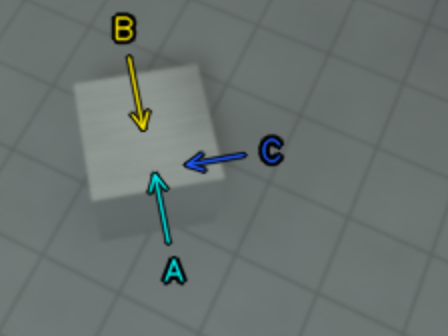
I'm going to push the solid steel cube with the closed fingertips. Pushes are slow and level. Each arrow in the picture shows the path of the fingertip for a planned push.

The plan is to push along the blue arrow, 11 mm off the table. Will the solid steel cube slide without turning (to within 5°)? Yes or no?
Yes
